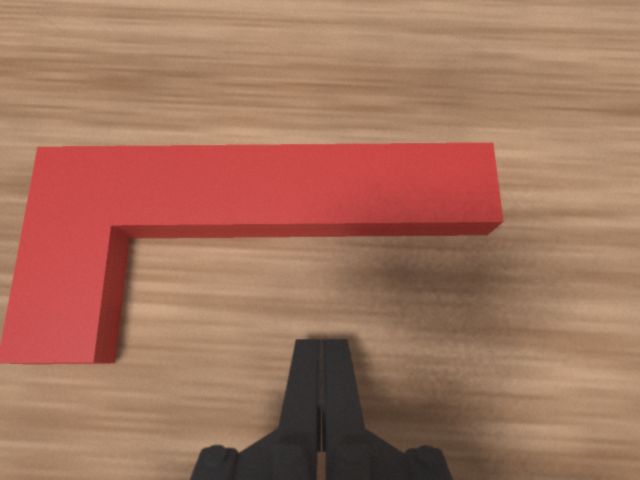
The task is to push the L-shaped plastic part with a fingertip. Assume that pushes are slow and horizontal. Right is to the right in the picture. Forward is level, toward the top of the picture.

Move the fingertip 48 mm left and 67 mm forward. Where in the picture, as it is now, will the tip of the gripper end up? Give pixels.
(180, 159)

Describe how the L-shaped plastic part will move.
It slides along with almost no turn.
